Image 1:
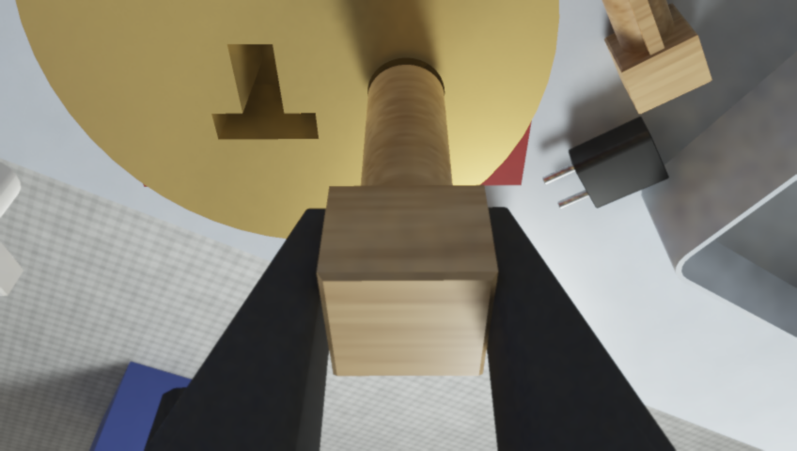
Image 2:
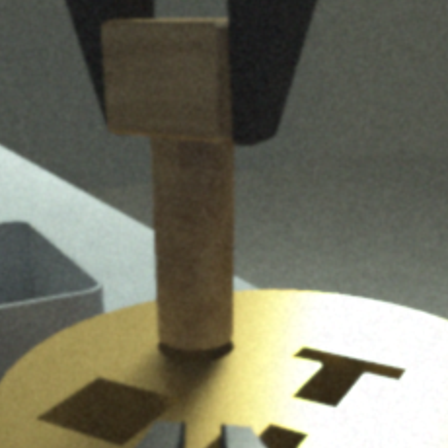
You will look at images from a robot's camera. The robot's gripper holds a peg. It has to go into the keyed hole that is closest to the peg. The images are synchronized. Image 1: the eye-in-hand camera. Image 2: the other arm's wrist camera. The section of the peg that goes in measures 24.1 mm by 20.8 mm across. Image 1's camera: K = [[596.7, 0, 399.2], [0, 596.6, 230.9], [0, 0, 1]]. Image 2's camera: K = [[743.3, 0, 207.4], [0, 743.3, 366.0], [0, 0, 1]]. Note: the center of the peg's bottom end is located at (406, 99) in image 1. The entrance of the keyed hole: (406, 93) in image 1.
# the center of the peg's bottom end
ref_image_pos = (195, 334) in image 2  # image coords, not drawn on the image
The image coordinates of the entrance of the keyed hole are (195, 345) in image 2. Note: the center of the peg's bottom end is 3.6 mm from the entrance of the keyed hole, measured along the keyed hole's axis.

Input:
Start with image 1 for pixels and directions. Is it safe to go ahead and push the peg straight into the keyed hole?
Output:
Yes. It's lined up and straight, so slide it straight in.
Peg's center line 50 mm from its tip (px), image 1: (406, 224)
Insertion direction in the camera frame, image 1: [0.01, -0.68, 0.73]
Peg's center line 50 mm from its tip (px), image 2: (192, 146)
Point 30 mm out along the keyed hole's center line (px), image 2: (194, 240)
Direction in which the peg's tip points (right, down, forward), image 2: [0.01, 0.90, 0.44]
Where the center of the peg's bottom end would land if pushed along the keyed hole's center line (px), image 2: (195, 346)
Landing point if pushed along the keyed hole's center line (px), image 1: (406, 93)
